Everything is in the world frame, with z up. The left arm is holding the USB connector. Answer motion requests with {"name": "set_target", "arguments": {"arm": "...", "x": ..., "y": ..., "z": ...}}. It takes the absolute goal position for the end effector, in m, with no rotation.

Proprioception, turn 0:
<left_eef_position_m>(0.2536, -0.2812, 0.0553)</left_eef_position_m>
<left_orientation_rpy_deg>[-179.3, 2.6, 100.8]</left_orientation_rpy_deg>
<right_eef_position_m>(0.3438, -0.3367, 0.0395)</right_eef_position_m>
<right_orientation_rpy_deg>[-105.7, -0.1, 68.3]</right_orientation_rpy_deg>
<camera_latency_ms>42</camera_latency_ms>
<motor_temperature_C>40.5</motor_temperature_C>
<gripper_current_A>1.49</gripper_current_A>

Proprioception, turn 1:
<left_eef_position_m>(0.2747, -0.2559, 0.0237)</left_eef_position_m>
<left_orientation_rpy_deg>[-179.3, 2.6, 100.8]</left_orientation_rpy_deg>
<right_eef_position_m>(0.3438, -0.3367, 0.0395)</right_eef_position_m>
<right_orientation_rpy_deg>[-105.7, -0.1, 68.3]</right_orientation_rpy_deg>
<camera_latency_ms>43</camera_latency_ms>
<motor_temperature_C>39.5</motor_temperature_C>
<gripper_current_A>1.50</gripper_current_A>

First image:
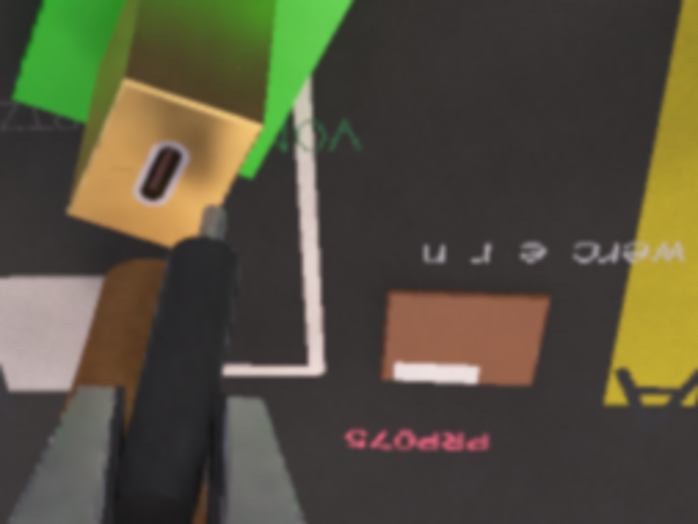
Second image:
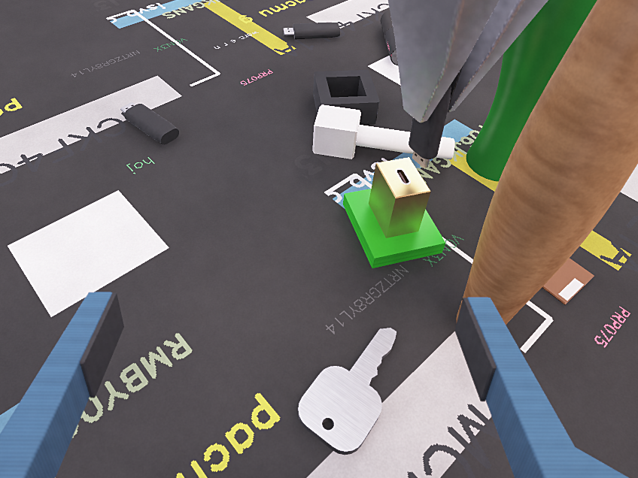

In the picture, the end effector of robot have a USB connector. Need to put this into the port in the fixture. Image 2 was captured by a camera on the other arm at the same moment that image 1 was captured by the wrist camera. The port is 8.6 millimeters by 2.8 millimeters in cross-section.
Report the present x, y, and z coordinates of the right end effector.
(0.3438, -0.3367, 0.0395)
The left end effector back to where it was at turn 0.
{"name": "set_target", "arguments": {"arm": "left", "x": 0.2536, "y": -0.2812, "z": 0.0553}}
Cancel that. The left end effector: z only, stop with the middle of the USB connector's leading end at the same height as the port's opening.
{"name": "set_target", "arguments": {"arm": "left", "x": 0.2747, "y": -0.2559, "z": 0.0175}}
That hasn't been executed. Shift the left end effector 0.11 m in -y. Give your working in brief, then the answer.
Now at (0.2747, -0.2559, 0.0237)
Move by (0.0000, -0.1100, 0.0000)
x: 0.2747 + 0.0000 = 0.2747
y: -0.2559 - 0.1100 = -0.3659
z: 0.0237 + 0.0000 = 0.0237
Answer: {"name": "set_target", "arguments": {"arm": "left", "x": 0.2747, "y": -0.3659, "z": 0.0237}}
